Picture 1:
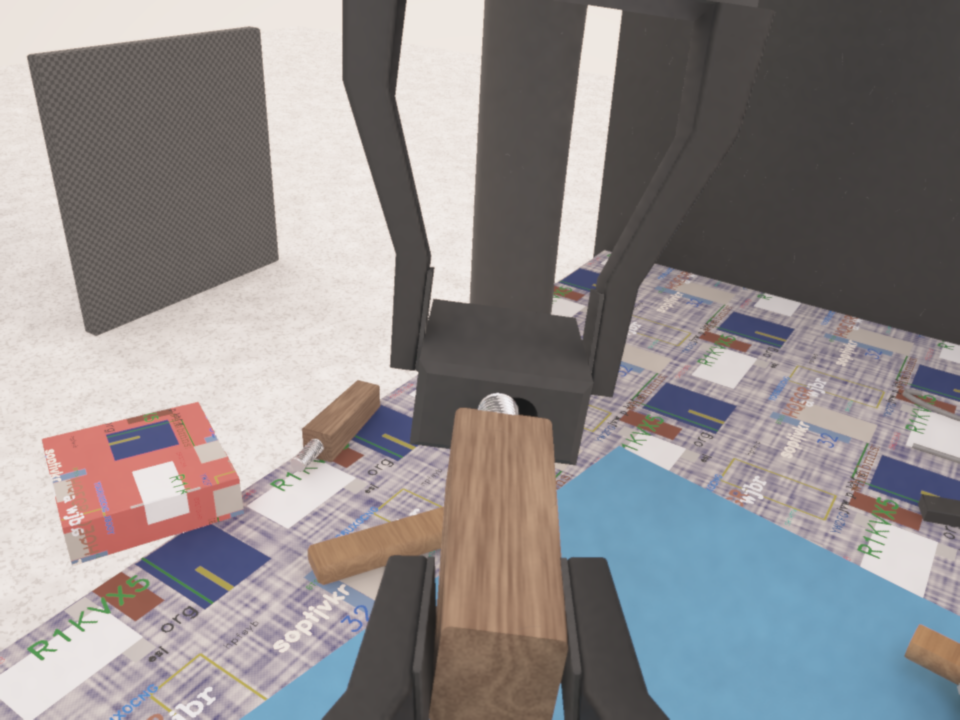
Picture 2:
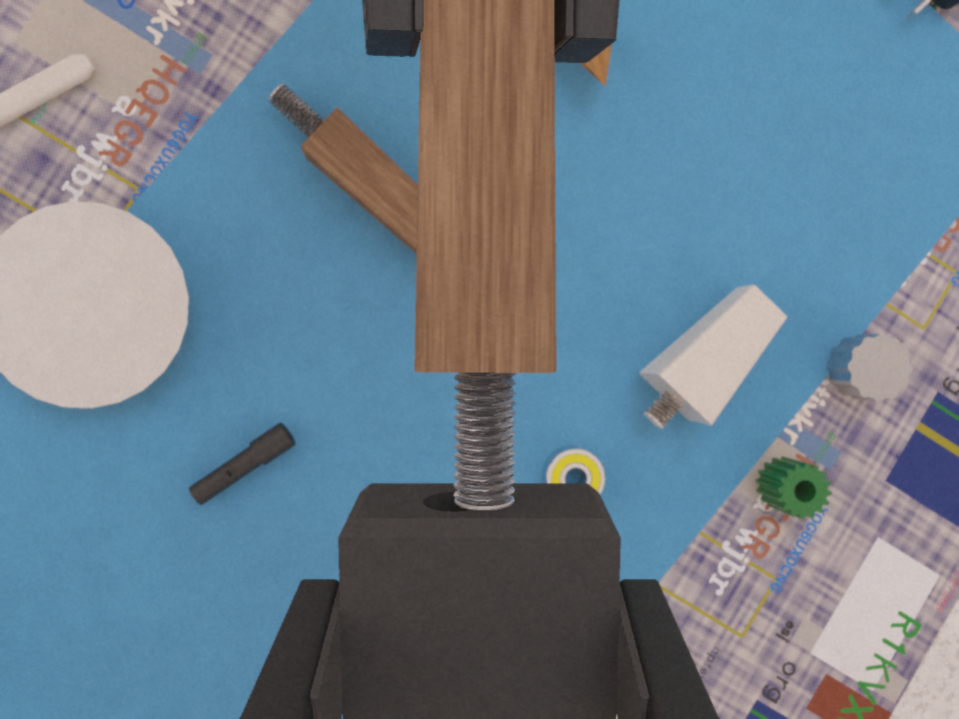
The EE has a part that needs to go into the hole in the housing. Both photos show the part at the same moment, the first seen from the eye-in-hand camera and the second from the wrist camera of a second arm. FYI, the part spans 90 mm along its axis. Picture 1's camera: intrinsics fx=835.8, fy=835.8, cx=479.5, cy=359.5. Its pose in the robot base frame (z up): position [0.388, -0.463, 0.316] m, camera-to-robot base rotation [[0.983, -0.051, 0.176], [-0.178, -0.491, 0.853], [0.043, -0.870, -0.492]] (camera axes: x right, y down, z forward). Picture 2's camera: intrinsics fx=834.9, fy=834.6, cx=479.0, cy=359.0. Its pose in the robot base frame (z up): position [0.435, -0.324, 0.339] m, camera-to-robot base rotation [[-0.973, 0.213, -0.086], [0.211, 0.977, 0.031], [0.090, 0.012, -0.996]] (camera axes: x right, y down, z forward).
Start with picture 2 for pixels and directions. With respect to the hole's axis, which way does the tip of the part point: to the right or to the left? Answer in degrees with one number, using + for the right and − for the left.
-0.3
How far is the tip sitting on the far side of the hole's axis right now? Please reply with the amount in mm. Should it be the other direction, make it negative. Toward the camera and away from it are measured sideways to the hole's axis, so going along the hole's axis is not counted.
-1
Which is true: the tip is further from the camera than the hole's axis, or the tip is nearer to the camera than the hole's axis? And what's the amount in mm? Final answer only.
Nearer, 1 mm
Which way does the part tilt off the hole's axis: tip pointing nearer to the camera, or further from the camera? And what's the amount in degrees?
Further, 0.2 degrees
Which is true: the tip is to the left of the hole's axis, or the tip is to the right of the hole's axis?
Right
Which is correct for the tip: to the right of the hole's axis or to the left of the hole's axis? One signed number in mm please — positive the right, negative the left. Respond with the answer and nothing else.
5
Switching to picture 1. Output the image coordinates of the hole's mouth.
(516, 416)
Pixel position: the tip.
(497, 410)
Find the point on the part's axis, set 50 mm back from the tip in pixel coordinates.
(497, 525)
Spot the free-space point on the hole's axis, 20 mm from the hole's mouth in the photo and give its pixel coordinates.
(518, 456)
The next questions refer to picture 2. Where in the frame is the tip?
(484, 502)
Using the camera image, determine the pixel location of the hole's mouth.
(455, 501)
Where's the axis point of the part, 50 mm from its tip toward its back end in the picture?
(486, 186)
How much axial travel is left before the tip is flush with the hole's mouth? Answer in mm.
0 mm
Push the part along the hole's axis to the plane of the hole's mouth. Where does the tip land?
(484, 503)
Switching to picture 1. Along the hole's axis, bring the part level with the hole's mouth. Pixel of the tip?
(497, 410)
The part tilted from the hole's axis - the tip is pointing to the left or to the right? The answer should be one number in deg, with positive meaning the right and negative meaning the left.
0.3
